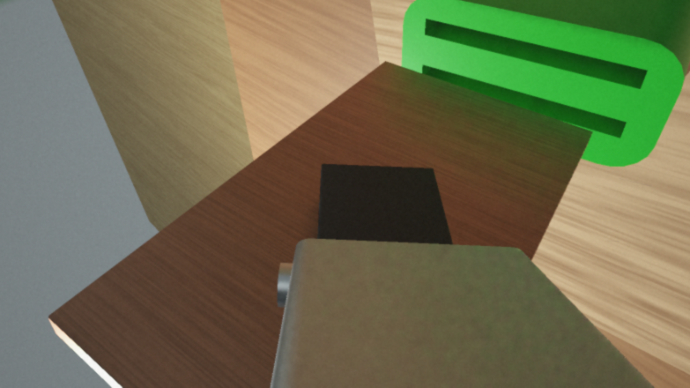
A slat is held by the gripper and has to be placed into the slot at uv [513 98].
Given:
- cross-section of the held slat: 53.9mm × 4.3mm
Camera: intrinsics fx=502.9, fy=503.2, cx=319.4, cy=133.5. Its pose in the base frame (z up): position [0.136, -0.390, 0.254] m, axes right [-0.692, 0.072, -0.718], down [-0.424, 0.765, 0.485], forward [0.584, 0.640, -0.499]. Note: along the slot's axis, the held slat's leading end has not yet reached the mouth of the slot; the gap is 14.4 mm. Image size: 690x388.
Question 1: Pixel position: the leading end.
[477, 99]
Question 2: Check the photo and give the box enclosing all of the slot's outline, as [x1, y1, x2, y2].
[421, 64, 626, 138]
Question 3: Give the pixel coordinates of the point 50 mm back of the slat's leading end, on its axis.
[376, 213]
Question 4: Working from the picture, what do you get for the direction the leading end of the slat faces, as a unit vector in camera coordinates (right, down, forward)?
[0.59, -0.47, 0.66]
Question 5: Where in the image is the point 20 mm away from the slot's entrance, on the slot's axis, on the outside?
[485, 139]
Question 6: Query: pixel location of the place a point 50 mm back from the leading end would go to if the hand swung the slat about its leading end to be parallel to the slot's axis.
[378, 232]
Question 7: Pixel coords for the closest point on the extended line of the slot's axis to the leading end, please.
[493, 127]
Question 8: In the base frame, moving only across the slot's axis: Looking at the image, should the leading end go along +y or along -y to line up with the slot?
+y
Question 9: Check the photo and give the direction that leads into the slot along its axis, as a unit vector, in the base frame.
[0.19, 0.00, -0.98]
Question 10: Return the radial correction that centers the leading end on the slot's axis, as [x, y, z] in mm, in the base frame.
[-5.1, 6.8, -1.0]
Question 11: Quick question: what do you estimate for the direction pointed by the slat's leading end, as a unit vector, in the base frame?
[0.18, 0.10, -0.98]
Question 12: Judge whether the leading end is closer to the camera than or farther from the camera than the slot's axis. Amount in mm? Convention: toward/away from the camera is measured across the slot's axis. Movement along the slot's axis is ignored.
Closer, 4.7 mm
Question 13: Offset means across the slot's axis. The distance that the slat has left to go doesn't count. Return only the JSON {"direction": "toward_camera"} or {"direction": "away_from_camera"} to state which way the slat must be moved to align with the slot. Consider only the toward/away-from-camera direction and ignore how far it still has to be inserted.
{"direction": "away_from_camera"}
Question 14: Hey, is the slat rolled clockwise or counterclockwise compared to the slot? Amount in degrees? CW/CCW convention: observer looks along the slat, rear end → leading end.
Clockwise, 2°
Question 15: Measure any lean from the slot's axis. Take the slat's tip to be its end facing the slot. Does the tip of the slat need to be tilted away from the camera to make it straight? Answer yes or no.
no
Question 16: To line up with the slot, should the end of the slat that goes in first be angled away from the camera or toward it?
toward
